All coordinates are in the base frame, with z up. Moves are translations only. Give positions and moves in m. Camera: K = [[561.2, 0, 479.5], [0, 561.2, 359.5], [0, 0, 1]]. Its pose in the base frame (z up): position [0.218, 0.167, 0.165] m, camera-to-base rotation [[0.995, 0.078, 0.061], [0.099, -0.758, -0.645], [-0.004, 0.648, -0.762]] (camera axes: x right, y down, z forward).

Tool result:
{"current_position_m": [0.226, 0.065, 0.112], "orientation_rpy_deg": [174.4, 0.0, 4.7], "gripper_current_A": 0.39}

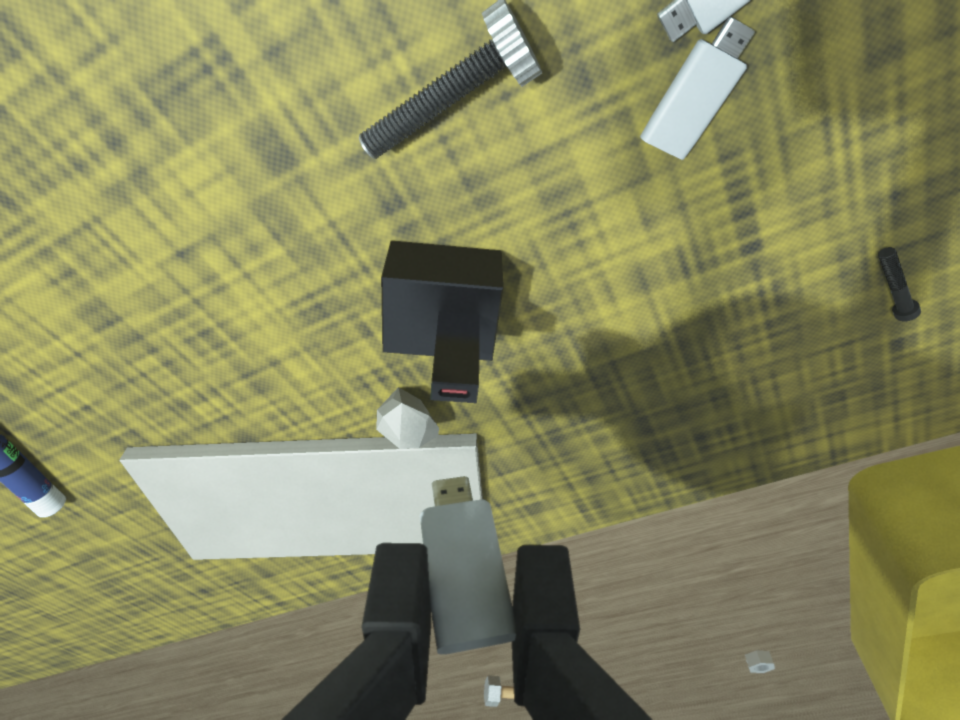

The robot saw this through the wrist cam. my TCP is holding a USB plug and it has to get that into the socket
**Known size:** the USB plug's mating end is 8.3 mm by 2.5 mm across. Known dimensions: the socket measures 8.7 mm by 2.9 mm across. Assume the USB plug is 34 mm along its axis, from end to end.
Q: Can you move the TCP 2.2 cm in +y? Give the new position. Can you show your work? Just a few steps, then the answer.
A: Now at [0.226, 0.065, 0.112]
Move by [0.000, 0.022, 0.000]
x: 0.226 + 0.000 = 0.226
y: 0.065 + 0.022 = 0.087
z: 0.112 + 0.000 = 0.112
So: [0.226, 0.087, 0.112]
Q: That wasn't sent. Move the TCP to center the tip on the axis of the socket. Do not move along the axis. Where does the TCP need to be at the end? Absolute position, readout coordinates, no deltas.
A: [0.226, 0.060, 0.112]
